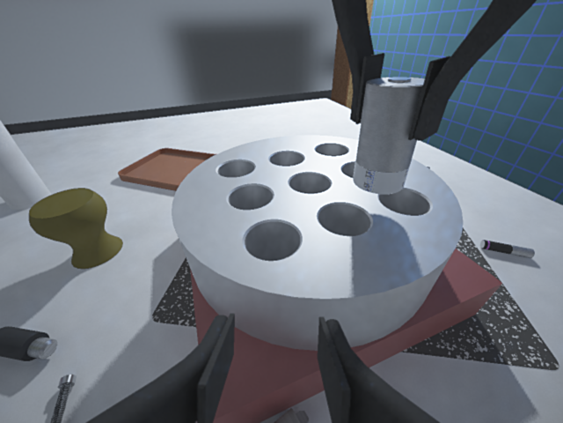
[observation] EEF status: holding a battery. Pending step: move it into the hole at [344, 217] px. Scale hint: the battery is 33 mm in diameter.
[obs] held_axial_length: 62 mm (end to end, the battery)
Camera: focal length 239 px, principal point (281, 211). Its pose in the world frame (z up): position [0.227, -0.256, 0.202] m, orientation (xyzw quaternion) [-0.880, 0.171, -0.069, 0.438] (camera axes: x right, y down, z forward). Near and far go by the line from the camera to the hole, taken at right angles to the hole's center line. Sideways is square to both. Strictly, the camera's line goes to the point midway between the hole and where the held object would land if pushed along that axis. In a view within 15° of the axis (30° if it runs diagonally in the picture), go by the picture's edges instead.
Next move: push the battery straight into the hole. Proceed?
Not yet. Shift the battery 0.017 m left and 0.024 m to the near side. Then push it straight in.

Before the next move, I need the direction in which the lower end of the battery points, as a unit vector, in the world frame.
[0.01, -0.03, -1.00]

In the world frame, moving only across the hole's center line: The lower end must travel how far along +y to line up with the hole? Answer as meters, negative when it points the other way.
-0.006

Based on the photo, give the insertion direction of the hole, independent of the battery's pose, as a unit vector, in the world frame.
[0.00, 0.00, -1.00]

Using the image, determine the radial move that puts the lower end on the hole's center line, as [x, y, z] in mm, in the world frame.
[-28.1, -6.4, 0.0]

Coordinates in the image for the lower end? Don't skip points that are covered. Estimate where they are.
(377, 182)

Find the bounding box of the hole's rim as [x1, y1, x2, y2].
[318, 202, 371, 235]

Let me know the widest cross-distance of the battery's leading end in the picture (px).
51 px

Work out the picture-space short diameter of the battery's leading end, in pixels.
23 px

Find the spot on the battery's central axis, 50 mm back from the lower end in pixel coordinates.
(394, 103)

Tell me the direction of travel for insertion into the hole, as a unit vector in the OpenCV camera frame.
[0.03, 0.79, 0.61]

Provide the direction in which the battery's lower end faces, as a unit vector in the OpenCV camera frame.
[0.05, 0.81, 0.58]

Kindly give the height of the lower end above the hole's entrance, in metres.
0.017 m

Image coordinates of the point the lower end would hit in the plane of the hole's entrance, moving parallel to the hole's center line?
(372, 202)

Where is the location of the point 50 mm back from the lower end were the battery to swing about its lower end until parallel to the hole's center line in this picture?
(397, 103)
